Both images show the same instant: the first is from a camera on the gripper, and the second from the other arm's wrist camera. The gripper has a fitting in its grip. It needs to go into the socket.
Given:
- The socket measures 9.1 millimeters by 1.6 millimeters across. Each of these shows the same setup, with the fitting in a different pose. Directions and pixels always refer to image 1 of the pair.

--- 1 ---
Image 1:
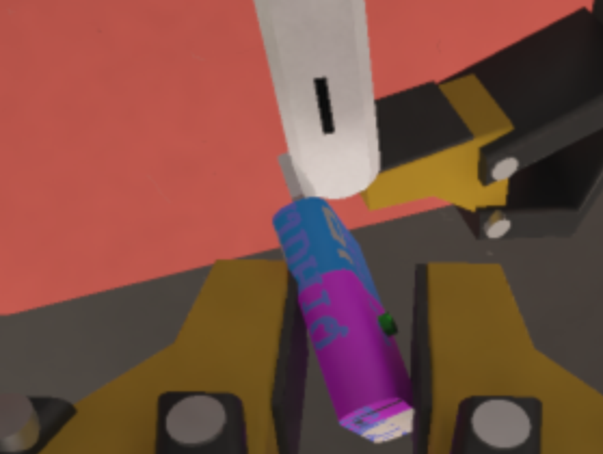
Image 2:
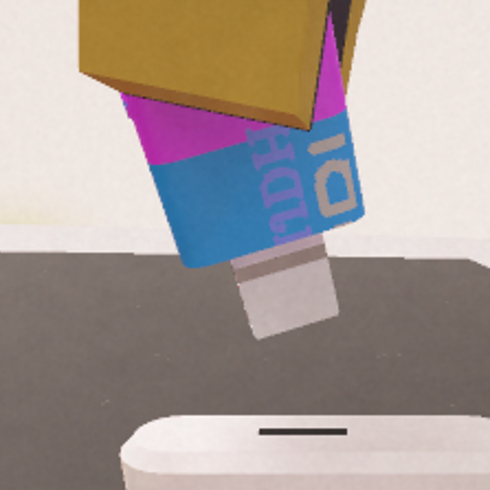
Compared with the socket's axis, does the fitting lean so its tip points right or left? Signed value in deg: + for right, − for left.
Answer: -10
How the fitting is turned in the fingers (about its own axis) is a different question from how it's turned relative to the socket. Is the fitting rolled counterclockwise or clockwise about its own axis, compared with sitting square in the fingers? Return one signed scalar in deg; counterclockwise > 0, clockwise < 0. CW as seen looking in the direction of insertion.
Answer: 15
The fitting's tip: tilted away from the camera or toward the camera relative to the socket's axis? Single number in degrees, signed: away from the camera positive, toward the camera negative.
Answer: -11
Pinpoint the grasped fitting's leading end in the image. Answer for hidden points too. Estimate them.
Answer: [295, 171]

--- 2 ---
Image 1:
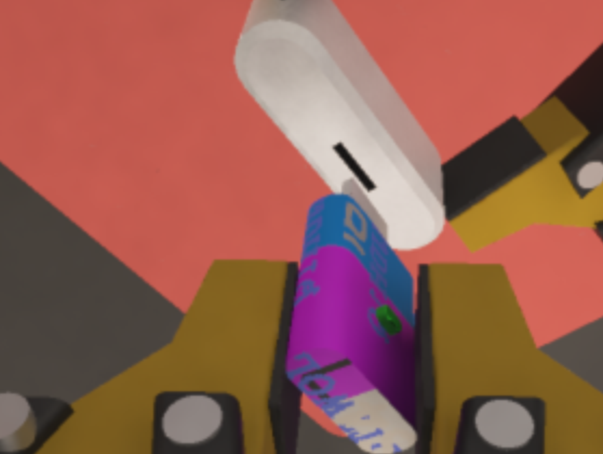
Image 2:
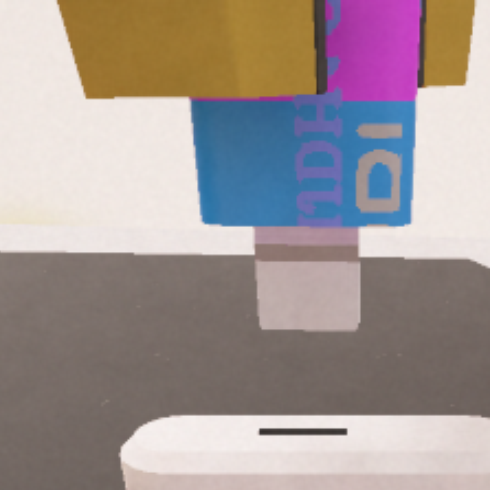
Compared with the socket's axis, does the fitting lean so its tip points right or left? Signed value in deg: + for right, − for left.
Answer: 0
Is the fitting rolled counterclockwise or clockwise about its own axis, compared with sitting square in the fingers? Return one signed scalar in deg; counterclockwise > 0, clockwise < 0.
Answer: 31
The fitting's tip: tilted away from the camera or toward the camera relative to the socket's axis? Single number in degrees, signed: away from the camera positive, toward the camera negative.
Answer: 0
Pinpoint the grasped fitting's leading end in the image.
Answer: [365, 203]

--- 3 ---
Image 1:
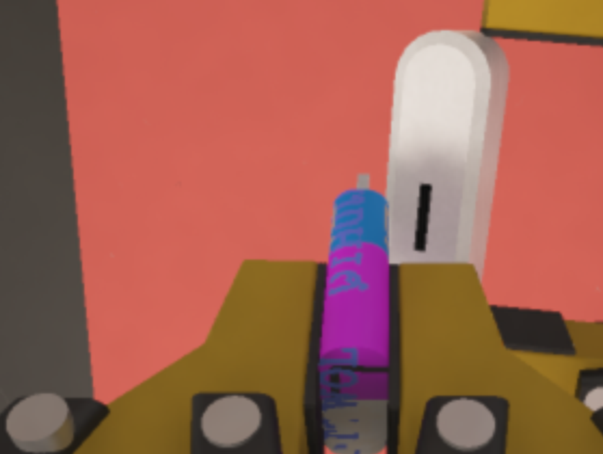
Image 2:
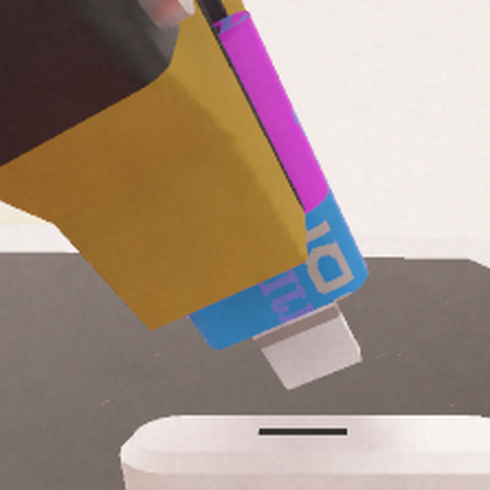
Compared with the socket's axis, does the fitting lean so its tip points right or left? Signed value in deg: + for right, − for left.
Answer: -16
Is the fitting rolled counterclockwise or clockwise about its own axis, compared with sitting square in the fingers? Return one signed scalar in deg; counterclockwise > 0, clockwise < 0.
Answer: 0
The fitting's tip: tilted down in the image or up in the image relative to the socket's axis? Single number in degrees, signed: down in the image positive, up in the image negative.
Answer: -25
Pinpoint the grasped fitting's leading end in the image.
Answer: [363, 201]

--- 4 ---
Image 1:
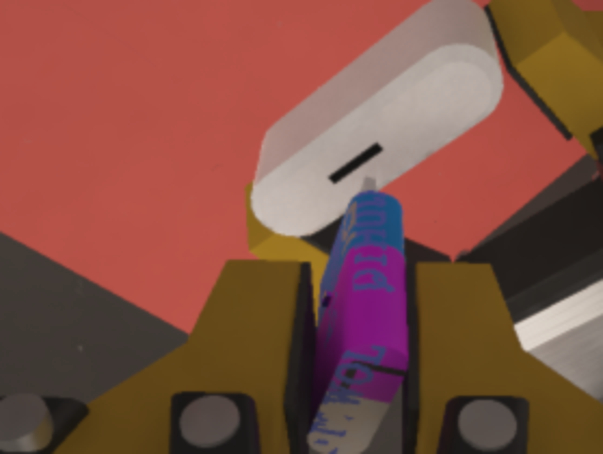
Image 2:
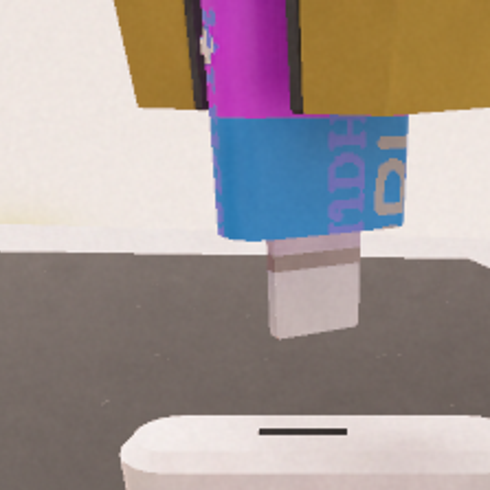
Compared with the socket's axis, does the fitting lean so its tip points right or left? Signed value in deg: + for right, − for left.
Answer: 0
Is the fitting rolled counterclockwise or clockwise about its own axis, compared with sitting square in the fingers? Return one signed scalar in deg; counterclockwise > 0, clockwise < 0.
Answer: -17
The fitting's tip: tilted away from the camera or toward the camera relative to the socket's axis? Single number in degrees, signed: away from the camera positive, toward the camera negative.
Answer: 1
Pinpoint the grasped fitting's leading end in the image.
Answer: [360, 203]
